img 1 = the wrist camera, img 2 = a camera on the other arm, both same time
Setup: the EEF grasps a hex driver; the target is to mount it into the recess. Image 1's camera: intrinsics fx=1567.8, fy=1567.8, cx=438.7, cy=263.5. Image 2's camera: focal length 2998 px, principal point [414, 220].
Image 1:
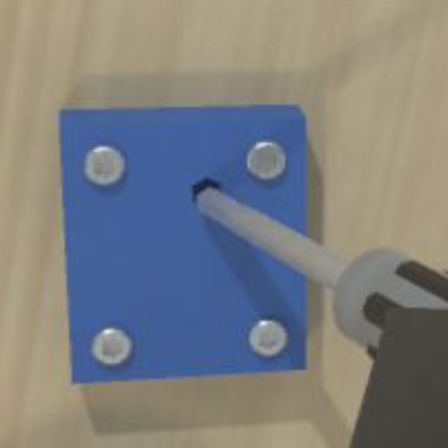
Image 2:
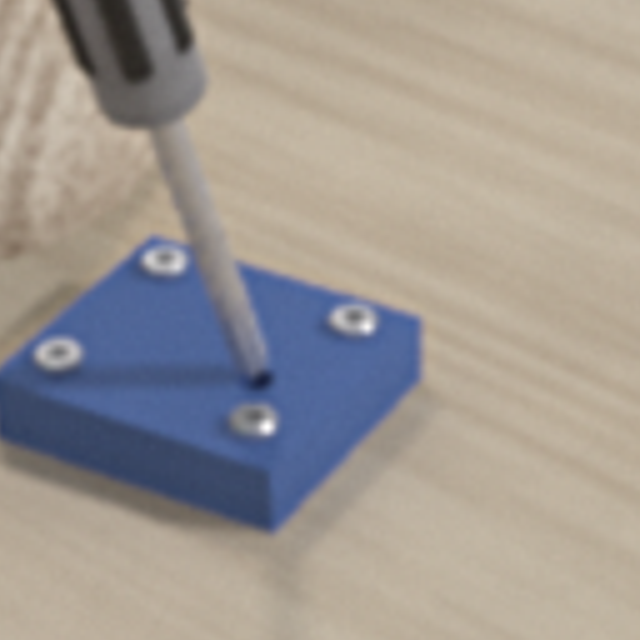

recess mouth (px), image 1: [207, 193]
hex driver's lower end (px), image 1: [208, 200]
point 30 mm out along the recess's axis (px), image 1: [230, 261]
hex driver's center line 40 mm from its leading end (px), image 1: [357, 285]
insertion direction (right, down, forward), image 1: [-0.23, -0.30, 0.93]
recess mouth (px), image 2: [256, 378]
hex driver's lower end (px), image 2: [251, 363]
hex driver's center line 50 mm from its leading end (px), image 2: [137, 48]
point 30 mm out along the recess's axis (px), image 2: [242, 141]
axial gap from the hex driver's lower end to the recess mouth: 2 mm
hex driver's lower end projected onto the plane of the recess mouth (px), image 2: [252, 377]
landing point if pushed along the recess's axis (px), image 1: [207, 197]
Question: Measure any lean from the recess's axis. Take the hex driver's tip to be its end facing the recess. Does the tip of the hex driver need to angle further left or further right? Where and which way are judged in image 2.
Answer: Further left
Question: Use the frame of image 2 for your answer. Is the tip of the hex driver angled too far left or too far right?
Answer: Too far right
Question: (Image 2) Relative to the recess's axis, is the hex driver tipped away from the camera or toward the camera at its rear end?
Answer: toward
